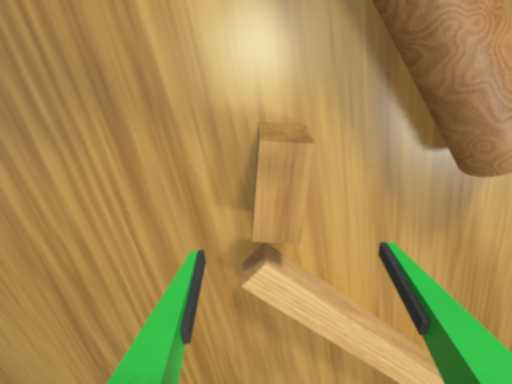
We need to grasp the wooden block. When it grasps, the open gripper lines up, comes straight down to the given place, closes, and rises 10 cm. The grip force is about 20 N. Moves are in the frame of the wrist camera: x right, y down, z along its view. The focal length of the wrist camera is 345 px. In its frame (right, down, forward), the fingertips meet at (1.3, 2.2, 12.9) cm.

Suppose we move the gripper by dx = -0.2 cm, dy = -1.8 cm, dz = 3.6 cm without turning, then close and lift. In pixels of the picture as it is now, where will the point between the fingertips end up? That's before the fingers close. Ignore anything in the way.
(279, 200)

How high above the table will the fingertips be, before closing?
3.2 cm

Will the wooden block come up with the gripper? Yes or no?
No
